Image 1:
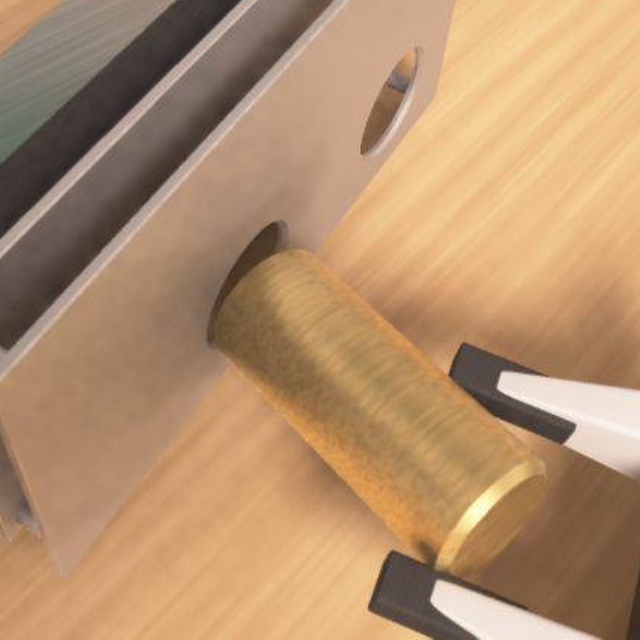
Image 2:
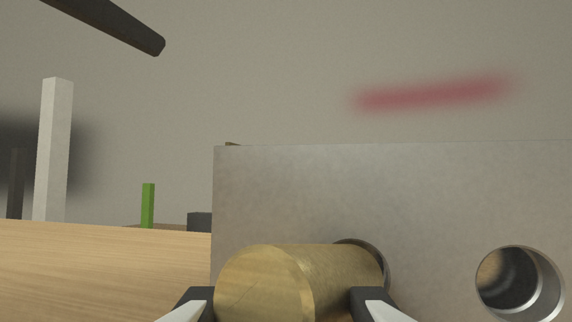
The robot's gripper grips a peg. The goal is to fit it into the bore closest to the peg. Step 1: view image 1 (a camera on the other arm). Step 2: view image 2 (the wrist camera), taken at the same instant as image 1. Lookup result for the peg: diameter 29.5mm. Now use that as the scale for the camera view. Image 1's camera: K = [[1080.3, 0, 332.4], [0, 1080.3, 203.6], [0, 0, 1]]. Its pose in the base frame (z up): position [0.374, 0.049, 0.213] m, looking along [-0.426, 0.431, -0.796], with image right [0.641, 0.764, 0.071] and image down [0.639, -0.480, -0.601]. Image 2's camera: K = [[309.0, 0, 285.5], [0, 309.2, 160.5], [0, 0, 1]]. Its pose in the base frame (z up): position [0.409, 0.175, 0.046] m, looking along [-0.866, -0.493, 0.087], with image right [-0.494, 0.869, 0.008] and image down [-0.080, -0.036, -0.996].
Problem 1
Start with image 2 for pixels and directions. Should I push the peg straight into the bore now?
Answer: No. Swing the peg's tail end 18° right and 10° to the far side, pivoting on its leading end. Shift the peg 1.2 mm right. Then slide it straight in.
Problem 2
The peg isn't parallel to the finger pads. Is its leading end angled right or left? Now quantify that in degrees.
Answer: right, 29°
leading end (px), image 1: (263,298)
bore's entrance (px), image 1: (248,285)
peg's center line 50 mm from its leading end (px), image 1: (416,447)
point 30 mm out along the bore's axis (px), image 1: (363,349)
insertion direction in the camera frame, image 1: [-0.85, -0.45, 0.26]
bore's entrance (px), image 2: (352,275)
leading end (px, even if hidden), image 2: (350,278)
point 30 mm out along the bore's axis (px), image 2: (354,299)
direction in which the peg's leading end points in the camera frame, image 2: [0.49, 0.23, 0.84]
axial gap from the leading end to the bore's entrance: 4.6 mm
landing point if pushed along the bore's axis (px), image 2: (349,276)
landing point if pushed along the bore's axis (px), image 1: (245,288)
